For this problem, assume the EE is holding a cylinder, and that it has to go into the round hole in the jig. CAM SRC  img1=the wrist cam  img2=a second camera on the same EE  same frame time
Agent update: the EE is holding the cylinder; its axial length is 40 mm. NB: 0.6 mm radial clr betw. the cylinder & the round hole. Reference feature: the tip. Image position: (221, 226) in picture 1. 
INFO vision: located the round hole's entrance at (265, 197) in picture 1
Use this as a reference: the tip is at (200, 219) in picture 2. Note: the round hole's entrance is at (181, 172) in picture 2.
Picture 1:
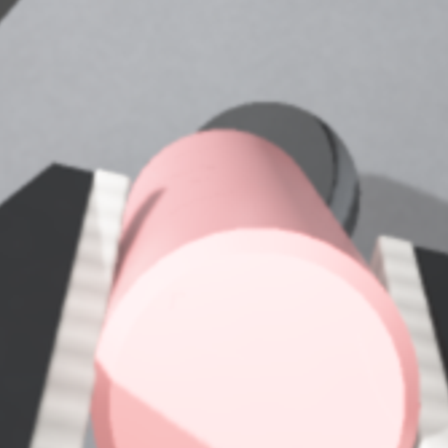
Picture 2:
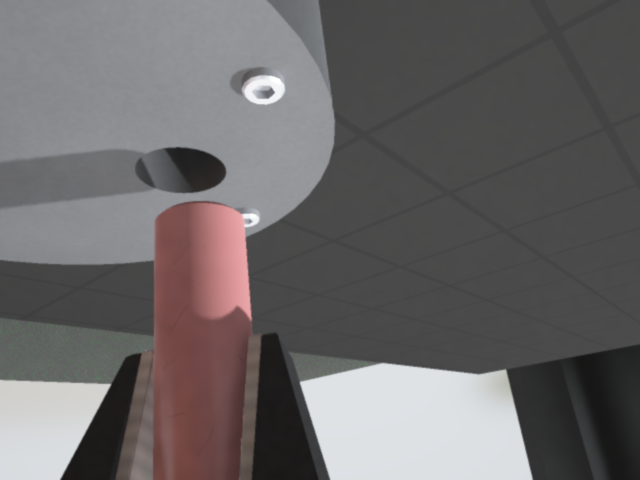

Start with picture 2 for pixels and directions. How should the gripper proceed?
Move the cylinder 2.9 mm to the left and 2.8 mm further from the camera. Then guide it straight in.
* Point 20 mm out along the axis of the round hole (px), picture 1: (295, 249)
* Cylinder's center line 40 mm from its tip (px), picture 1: (257, 401)
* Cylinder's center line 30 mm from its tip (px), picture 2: (207, 422)
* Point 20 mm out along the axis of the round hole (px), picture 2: (180, 286)
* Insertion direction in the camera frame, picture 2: [-0.10, -0.91, 0.40]
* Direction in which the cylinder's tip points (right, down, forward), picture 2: [-0.13, -0.91, 0.40]
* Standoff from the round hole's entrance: 10.0 mm
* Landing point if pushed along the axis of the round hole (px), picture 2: (199, 163)
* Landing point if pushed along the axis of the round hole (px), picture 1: (213, 202)
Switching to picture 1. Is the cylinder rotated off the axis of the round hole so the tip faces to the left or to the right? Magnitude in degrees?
Right, 1 degree
